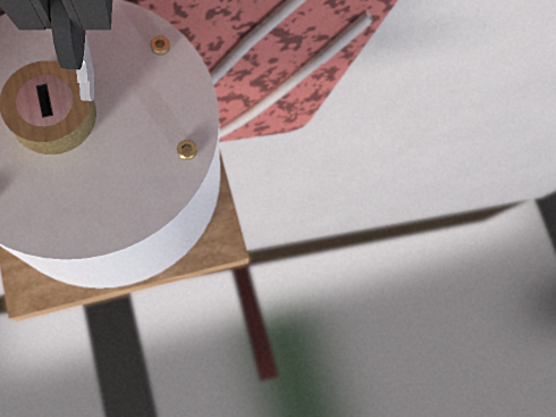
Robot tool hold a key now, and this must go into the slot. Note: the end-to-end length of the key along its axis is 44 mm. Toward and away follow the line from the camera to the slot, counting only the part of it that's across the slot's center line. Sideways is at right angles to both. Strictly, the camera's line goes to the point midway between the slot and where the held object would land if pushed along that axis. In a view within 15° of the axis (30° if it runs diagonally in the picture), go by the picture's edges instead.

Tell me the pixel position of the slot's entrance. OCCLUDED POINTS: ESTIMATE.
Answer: [44, 100]
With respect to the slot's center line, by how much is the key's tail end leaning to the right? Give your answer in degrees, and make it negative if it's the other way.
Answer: 5
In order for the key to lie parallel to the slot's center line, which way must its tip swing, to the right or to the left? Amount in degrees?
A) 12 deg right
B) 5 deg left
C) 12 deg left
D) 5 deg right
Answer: D
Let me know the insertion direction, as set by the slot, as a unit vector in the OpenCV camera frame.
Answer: [-0.04, 0.25, 0.97]
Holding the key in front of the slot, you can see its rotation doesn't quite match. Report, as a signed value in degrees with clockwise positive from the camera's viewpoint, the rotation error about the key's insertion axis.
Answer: +14 degrees
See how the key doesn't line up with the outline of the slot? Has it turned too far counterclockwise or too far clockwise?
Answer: clockwise
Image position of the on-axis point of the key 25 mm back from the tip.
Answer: [75, 35]
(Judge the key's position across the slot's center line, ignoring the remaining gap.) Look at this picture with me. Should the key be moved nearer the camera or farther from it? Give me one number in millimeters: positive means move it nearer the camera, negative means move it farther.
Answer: -11 mm
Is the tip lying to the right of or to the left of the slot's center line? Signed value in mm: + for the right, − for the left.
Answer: 11
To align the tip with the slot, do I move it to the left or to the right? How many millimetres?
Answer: left, 11 mm
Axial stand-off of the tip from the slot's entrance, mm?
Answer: 13 mm
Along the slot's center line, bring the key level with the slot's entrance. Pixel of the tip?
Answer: [99, 117]
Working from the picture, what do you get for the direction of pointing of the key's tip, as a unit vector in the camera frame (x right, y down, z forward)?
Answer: [-0.14, 0.27, 0.95]
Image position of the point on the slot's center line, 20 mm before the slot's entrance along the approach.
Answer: [20, 61]
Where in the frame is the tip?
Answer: [89, 94]
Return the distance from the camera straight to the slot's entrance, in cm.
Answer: 17.5 cm
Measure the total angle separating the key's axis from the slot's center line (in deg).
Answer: 6 deg
